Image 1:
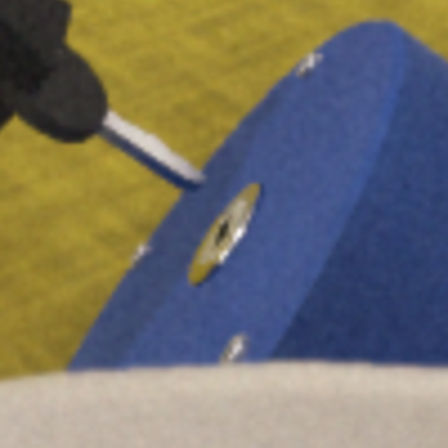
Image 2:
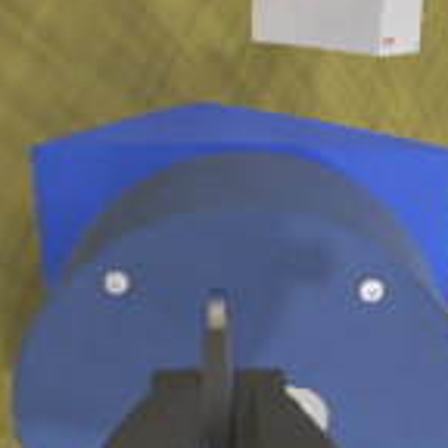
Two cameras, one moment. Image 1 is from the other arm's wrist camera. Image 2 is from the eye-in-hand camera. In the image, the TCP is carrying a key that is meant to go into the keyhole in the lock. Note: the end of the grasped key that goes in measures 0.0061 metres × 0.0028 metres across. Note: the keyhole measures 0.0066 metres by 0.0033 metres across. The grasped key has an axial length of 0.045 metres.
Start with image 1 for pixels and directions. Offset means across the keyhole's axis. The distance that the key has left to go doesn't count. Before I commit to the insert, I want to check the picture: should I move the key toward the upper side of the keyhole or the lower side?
Move it toward the lower side in the picture.
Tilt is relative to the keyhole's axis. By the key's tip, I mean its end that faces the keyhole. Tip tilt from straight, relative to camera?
8° away from the camera.
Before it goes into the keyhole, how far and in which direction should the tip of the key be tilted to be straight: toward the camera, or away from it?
8° toward the camera
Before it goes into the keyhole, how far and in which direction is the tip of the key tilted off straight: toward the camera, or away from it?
8° away from the camera
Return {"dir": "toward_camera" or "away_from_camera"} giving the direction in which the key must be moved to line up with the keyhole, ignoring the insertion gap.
{"dir": "toward_camera"}
